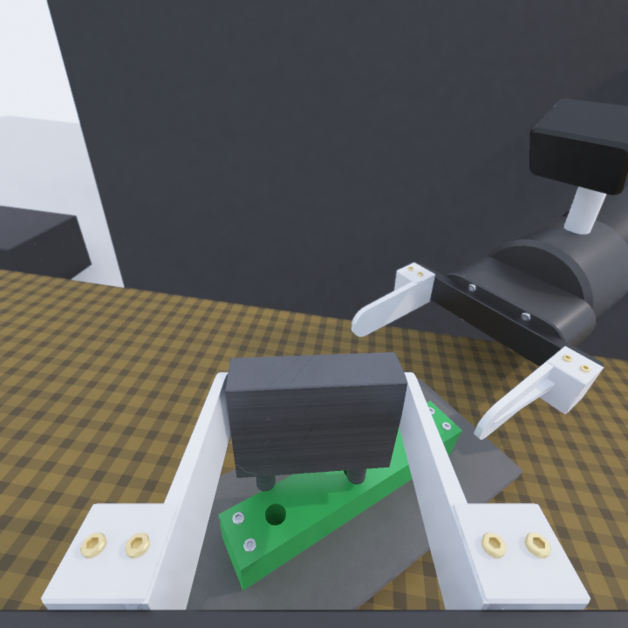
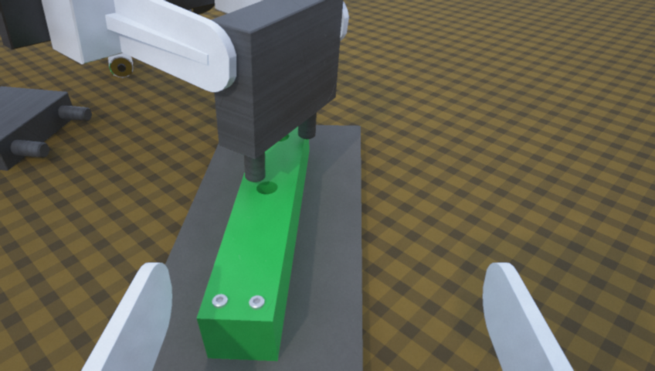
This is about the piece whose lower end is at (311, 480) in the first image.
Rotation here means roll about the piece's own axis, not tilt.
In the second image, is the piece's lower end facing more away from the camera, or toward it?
away
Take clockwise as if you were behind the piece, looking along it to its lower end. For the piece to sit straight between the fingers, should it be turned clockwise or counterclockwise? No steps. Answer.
clockwise
